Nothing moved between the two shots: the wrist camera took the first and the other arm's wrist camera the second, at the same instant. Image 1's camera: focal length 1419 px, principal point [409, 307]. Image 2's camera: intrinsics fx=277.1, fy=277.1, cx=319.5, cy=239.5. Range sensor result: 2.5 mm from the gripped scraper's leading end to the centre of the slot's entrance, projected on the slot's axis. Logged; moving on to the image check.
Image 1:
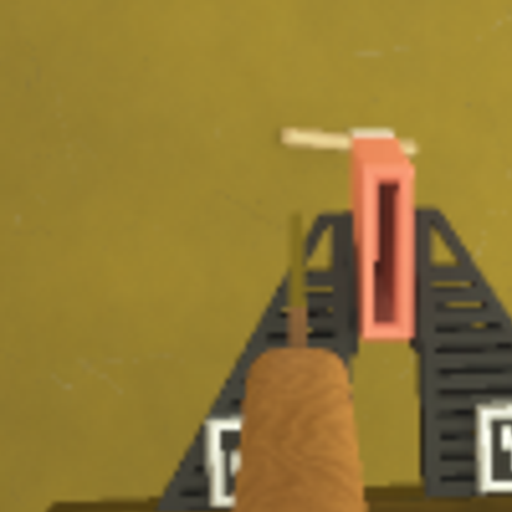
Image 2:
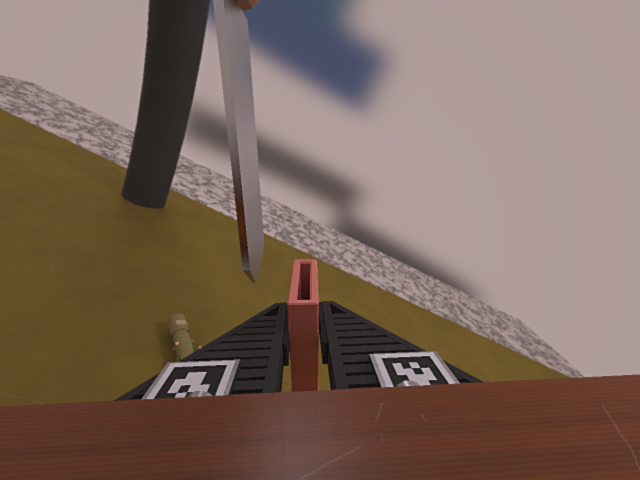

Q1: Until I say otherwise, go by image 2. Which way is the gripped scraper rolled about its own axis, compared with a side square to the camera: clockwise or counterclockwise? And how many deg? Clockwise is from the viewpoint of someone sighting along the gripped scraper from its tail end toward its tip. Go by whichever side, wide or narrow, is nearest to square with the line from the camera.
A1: clockwise, 13 degrees
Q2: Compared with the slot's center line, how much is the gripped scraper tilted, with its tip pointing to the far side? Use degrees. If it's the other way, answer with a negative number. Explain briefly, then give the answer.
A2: Tip at [256, 275]
50 mm back along its center line: [241, 106]
If it were straight, that would be at [241, 106]
The difference has a component of 0.1 px to the near side
At about 0.54 px/mm, that's 0.1 / 0.54 = 0.2 mm
Its tail end leans asin(0.2 / 50) = 0° that way
Answer: 0
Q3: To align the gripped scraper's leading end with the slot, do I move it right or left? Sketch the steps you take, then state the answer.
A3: Tip at [256, 275], slot at [304, 277]
Gap along the axis ≈ 2.5 mm
Pushed straight in, it lands at [257, 282]
Its miss has a component of 47.2 px left
Scale that way ≈ 3.02 px/mm
Offset = 47.2 / 3.02 = 15.6 mm
Answer: right
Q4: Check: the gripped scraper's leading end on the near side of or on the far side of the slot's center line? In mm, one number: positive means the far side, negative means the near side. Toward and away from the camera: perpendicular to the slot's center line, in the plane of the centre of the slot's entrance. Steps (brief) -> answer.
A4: Image 2: tip at [256, 275], slot at [304, 277]
Image 1: tip at [296, 273], slot at [386, 254]
Let g be the gap along the axis, d the offset away from image 2's camera, and s the offset to the right in image 2
s ≈ -15.6 mm
In image 2 it looks 1.2 mm out along the axis: 0.88 g + 0.47 d + 0.04 s = 1.2
In image 1 it looks -1.5 mm out along the axis: 0.21 g - 0.96 d + 0.17 s = -1.5
Solving: g = 2.4 mm, d = -0.7 mm
Answer: -0.7
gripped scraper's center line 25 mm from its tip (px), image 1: [297, 308]
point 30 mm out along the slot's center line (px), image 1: [398, 294]
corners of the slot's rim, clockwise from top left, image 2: [300, 261], [310, 261], [309, 298], [296, 298]
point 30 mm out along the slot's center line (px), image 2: [302, 189]
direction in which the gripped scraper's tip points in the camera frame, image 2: [0.00, 0.93, 0.36]
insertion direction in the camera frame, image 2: [0.00, 0.94, 0.35]
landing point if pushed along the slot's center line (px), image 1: [296, 270]
